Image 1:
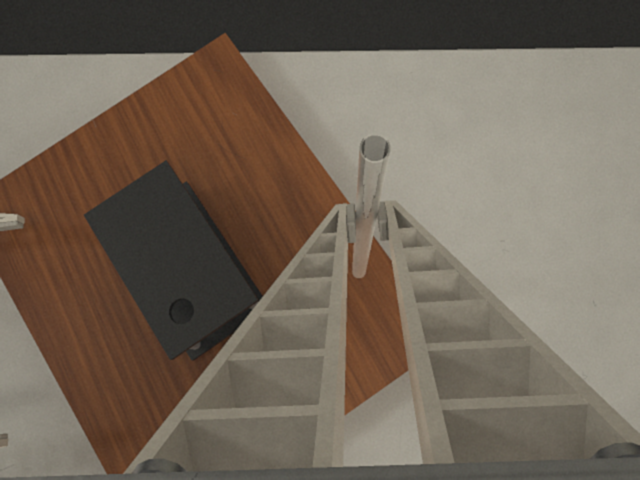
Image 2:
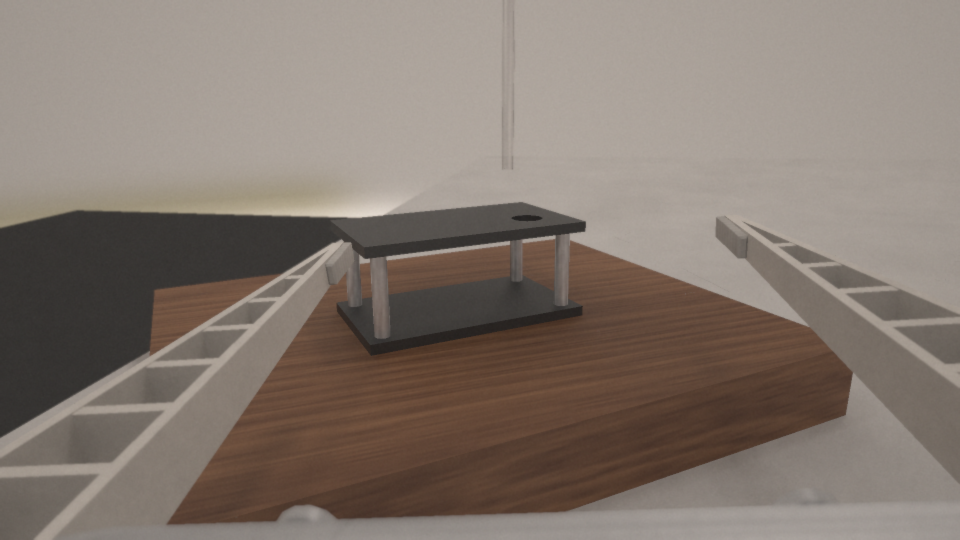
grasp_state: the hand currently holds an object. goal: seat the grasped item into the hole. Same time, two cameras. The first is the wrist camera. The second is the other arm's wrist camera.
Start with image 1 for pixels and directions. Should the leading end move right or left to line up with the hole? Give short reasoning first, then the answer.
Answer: Leading end at (358, 271), hole at (181, 311)
Gap along the axis ≈ 7.8 mm
Pushed straight in, it lands at (359, 274)
Its miss has a component of 177.1 px right
Scale that way ≈ 2.37 px/mm
Offset = 177.1 / 2.37 = 74.7 mm
Answer: Left
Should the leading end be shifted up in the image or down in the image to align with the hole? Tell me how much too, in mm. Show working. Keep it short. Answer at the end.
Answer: Leading end at (358, 271), hole at (181, 311)
Gap along the axis ≈ 7.8 mm
Pushed straight in, it lands at (359, 274)
Its miss has a component of 35.0 px up in the image
Scale that way ≈ 2.39 px/mm
Offset = 35.0 / 2.39 = 14.6 mm
Answer: 14.6 mm down
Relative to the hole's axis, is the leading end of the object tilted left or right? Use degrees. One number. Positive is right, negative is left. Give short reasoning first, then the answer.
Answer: Leading end at (358, 271)
50 mm back along its center line: (362, 246)
If it were straight, that would be at (357, 246)
The difference has a component of 4.9 px right
At about 3.16 px/mm, that's 4.9 / 3.16 = 1.6 mm
Its back end leans asin(1.6 / 50) = 2° that way, so its leading end points left
Answer: -2
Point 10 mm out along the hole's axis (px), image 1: (173, 308)
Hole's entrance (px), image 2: (526, 218)
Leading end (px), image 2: (507, 169)
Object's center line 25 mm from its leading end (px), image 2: (508, 113)
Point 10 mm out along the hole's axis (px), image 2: (527, 189)
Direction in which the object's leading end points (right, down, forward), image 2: [0.01, 0.97, 0.25]
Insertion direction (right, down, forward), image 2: [0.01, 0.96, 0.28]
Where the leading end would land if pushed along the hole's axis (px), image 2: (507, 185)
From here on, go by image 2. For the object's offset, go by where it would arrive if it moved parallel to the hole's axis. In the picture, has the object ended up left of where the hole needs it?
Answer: Yes
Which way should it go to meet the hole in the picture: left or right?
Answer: Right
